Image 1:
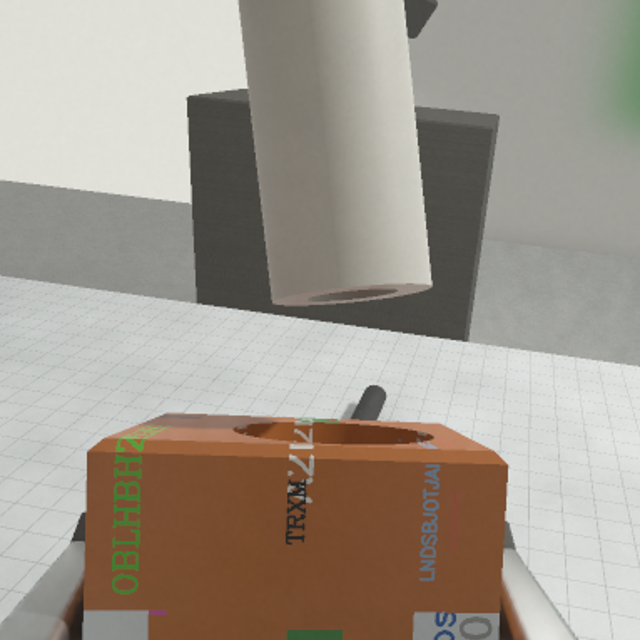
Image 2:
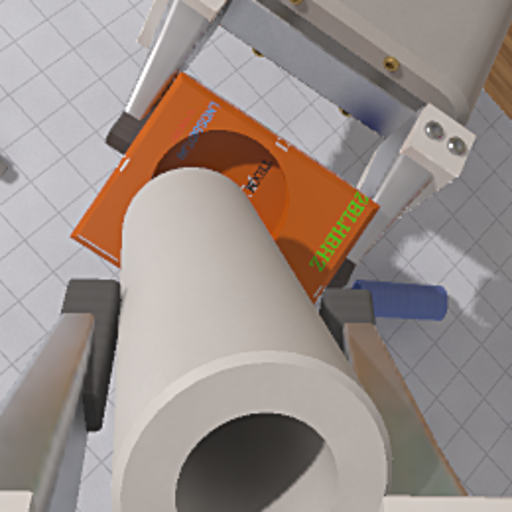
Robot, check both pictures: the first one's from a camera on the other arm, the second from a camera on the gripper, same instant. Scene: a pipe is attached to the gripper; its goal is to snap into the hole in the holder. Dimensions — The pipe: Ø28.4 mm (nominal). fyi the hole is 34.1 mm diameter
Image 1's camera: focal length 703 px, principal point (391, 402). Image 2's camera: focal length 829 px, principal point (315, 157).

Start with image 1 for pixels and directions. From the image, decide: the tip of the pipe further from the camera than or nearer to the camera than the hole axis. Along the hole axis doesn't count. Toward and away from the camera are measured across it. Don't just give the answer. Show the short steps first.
Leading end at (352, 295), hole at (334, 432)
Gap along the axis ≈ 23.8 mm
Pushed straight in, it lands at (346, 428)
Its miss has a component of 3.7 px further from the camera
Scale that way ≈ 0.58 px/mm
Offset = 3.7 / 0.58 = 6.4 mm
Final answer: Further
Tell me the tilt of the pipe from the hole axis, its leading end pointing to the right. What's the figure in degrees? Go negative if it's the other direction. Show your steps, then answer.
Leading end at (352, 295)
30 mm back along its center line: (334, 123)
If it were straight, that would be at (360, 122)
The difference has a component of 26.0 px to the left
At about 5.72 px/mm, that's 26.0 / 5.72 = 4.5 mm
Its rear end leans asin(4.5 / 30) = 9° that way, so its leading end points to the right
Final answer: 9
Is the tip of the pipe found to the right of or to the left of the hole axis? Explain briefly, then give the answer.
Leading end at (352, 295), hole at (334, 432)
Gap along the axis ≈ 23.8 mm
Pushed straight in, it lands at (346, 428)
Its miss has a component of 11.8 px to the right
Scale that way ≈ 5.72 px/mm
Offset = 11.8 / 5.72 = 2.1 mm
Final answer: Right
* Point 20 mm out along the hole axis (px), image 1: (339, 314)
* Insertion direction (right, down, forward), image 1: [-0.05, 1.00, 0.06]
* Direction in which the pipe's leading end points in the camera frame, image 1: [0.10, 0.99, 0.06]
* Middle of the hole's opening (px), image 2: (218, 200)
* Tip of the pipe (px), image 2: (190, 233)
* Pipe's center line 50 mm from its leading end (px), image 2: (213, 317)
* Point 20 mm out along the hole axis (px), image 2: (217, 212)
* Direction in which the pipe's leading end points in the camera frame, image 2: [-0.21, -0.17, 0.96]
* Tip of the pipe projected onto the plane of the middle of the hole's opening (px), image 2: (195, 216)
